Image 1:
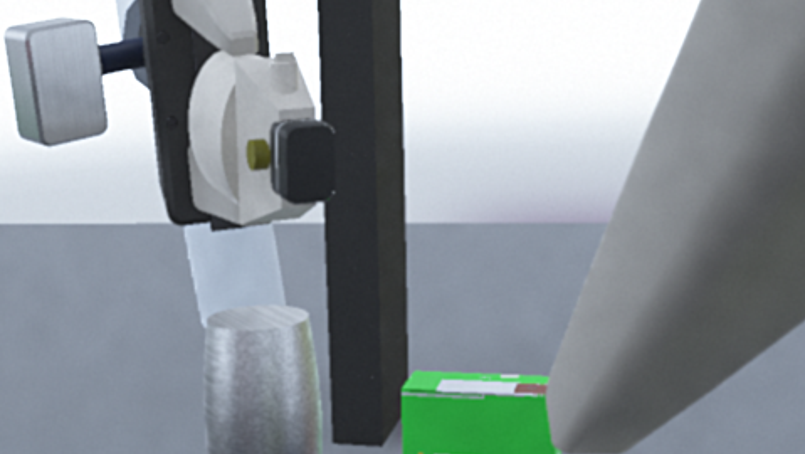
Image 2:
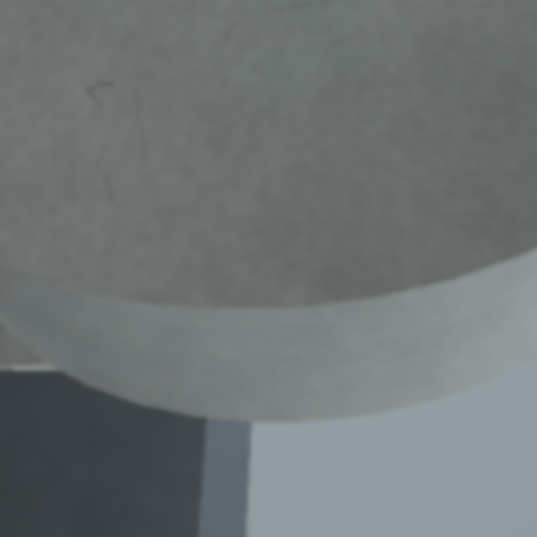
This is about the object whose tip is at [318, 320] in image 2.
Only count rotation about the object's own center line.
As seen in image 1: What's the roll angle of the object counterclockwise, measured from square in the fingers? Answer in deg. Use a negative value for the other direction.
-3

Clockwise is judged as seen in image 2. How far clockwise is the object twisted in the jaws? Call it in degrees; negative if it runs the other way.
-3

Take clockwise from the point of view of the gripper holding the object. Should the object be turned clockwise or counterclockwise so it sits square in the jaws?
Clockwise

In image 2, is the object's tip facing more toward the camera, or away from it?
Away

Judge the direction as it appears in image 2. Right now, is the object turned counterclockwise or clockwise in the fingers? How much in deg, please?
Counterclockwise, 3 deg
